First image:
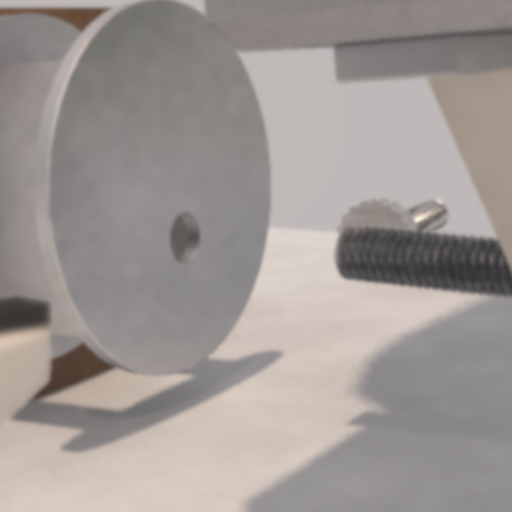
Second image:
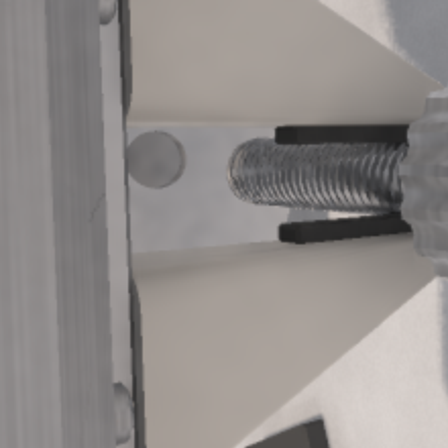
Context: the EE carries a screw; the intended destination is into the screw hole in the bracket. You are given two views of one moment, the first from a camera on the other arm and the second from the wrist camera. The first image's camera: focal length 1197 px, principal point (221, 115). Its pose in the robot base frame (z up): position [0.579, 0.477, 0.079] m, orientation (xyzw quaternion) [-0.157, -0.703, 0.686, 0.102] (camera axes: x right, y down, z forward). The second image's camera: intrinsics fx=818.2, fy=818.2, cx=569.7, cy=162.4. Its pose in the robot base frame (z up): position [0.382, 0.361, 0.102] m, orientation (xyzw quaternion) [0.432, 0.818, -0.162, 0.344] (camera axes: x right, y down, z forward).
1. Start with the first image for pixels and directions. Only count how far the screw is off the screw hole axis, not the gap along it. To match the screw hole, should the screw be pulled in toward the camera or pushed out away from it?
Pushed out
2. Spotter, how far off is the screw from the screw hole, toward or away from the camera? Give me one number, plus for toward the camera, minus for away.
+2.0 mm
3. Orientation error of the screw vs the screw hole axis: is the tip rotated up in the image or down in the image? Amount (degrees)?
3.9 degrees up
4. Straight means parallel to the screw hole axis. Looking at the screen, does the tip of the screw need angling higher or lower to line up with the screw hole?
Lower
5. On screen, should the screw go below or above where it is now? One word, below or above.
above
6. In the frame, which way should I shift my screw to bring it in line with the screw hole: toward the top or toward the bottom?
top
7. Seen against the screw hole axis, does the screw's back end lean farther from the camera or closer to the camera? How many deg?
0.5 degrees closer
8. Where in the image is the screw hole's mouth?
(185, 238)
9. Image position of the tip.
(346, 252)
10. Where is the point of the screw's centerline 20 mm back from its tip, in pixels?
(433, 261)
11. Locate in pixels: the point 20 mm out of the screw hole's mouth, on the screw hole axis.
(257, 239)
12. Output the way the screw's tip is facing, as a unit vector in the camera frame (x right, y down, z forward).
[-0.82, -0.03, 0.57]
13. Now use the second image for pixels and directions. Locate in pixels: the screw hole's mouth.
(156, 159)
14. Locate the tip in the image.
(257, 170)
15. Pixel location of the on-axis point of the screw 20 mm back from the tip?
(320, 173)
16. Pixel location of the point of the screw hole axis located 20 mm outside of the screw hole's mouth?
(193, 158)
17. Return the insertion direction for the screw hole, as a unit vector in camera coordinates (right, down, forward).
[-0.71, 0.00, 0.70]
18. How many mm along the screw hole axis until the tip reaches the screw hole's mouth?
43.8 mm
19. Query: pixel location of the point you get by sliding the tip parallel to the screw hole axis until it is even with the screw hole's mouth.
(166, 170)
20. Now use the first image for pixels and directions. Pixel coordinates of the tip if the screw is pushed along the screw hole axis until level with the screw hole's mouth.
(180, 247)
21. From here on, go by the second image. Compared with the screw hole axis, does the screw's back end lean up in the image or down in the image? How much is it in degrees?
1.0 degrees down
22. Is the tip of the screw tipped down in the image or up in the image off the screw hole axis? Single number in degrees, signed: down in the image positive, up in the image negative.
-1.0
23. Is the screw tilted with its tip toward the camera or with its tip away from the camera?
It's tilted 3.8° with its tip toward the camera.
